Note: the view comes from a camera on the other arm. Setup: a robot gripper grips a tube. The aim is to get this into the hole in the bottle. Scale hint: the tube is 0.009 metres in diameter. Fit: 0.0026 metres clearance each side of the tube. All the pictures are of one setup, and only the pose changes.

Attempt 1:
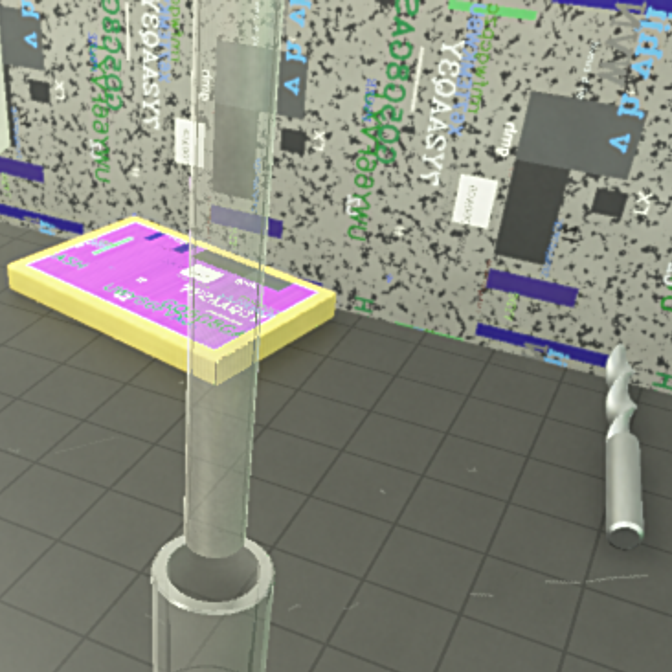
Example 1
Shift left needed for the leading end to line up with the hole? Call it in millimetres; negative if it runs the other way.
0.0
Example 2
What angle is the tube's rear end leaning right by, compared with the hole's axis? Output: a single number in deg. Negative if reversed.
0.0
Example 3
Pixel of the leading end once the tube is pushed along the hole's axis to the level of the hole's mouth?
(213, 568)

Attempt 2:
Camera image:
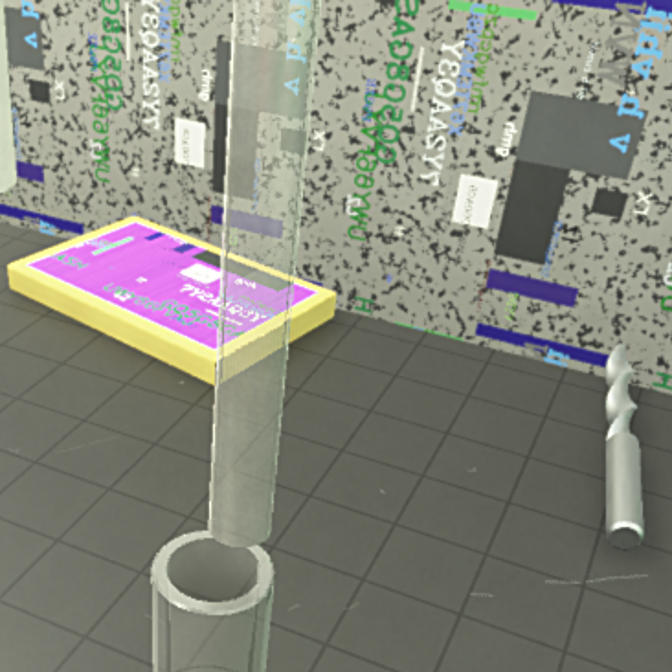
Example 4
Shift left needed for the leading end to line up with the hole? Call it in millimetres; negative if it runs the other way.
+3.5
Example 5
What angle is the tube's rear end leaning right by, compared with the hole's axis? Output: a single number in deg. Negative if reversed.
+0.4
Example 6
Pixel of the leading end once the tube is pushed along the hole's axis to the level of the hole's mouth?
(236, 570)

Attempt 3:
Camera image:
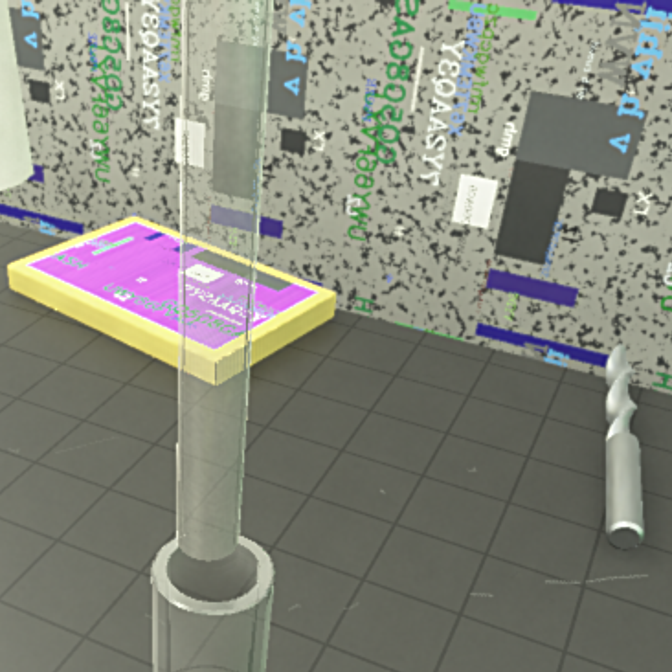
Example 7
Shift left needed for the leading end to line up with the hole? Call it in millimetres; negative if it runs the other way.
-1.0
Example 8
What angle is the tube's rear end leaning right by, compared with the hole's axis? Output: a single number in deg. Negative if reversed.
0.0
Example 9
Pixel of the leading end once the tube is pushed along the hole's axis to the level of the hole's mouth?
(206, 574)
